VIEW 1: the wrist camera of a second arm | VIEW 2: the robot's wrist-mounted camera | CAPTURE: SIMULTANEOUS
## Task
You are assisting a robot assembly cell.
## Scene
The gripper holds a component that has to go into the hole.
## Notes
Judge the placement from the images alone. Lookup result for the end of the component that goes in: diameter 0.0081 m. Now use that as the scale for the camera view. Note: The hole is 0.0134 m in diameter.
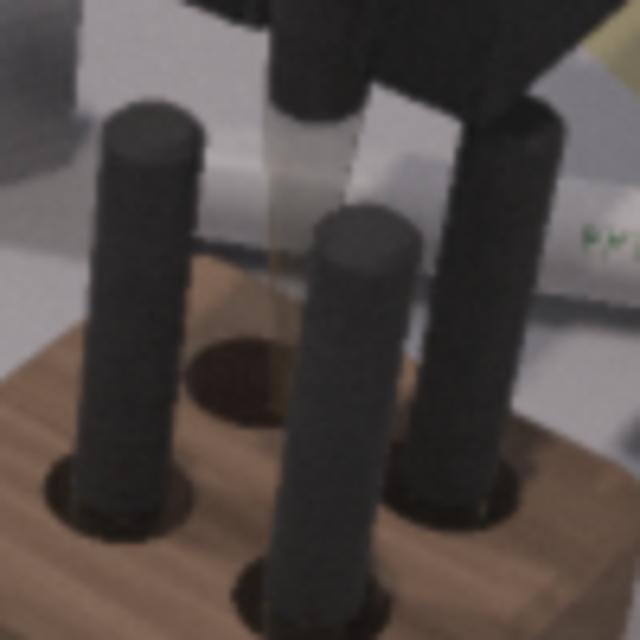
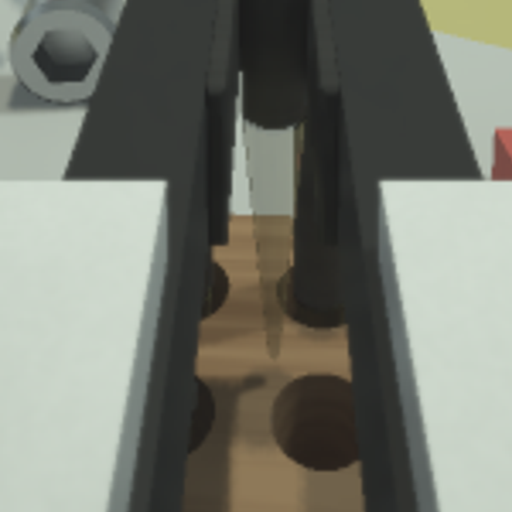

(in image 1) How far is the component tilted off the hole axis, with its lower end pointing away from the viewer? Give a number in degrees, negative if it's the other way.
3

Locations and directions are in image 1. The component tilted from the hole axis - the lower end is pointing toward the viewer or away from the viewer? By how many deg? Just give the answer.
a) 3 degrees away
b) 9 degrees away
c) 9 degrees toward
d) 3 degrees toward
a

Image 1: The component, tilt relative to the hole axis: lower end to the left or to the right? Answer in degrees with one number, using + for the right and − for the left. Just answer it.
1

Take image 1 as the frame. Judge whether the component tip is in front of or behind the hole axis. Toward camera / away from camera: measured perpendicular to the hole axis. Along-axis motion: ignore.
In front

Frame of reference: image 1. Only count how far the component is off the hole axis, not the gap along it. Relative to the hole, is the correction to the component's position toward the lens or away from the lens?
Away from the lens
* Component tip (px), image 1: (282, 412)
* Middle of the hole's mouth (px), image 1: (256, 382)
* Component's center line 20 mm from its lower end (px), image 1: (301, 236)
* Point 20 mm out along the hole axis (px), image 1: (280, 205)
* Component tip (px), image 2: (274, 354)
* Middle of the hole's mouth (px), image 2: (322, 419)
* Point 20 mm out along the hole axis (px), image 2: (324, 284)
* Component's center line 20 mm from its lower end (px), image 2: (273, 217)
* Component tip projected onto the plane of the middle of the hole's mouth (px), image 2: (274, 377)
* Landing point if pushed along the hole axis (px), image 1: (277, 444)
